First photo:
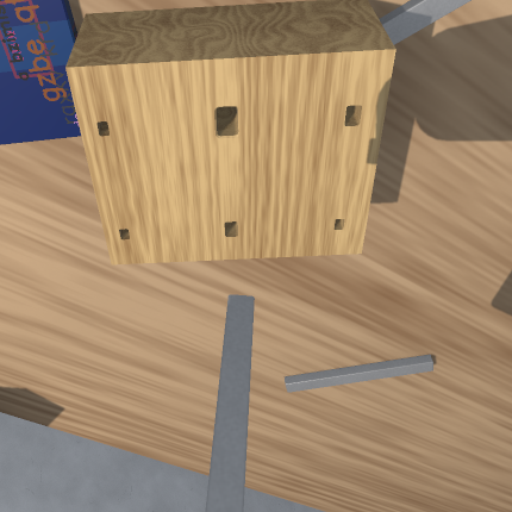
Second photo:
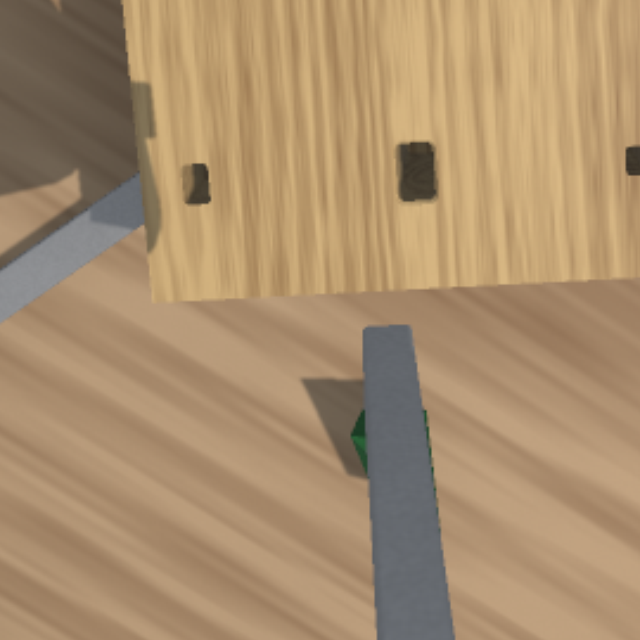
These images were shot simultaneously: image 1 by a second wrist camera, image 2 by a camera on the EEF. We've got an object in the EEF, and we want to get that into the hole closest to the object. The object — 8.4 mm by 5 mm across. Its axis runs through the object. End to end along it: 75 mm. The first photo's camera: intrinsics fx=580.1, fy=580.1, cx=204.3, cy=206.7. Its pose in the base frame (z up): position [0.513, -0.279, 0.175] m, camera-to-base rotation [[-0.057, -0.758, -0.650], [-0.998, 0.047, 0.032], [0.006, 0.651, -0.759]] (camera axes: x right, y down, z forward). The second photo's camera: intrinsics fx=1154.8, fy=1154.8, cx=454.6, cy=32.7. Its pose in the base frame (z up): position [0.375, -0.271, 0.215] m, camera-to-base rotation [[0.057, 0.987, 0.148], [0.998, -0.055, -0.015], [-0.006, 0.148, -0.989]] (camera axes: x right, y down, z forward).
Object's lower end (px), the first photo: (240, 310)
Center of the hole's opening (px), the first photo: (227, 122)
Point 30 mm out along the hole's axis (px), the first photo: (231, 189)
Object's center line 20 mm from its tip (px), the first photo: (233, 397)
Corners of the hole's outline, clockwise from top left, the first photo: (215, 108), (238, 107), (238, 136), (217, 137)
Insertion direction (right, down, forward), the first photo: [-0.01, -0.65, 0.76]
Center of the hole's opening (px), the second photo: (415, 172)
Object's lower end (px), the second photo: (387, 361)
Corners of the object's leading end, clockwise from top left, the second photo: (362, 325), (411, 323), (412, 397), (363, 400)
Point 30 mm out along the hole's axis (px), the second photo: (406, 232)
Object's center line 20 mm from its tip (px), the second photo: (399, 486)
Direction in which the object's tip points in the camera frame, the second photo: [-0.11, -0.26, 0.96]
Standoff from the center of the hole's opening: 68.4 mm
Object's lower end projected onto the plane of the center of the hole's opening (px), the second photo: (414, 178)
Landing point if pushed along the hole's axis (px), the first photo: (227, 119)
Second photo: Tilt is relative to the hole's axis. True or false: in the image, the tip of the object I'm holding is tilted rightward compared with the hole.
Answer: False
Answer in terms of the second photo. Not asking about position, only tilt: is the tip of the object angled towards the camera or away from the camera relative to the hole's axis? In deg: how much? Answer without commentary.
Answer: 5 deg towards
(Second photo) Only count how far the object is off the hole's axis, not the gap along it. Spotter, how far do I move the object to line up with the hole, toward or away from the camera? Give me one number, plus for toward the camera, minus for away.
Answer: +0.9 mm
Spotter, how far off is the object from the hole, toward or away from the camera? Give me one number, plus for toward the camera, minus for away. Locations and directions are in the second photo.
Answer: -0.9 mm
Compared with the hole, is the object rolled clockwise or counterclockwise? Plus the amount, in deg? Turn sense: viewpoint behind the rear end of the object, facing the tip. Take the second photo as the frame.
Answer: 3 deg clockwise
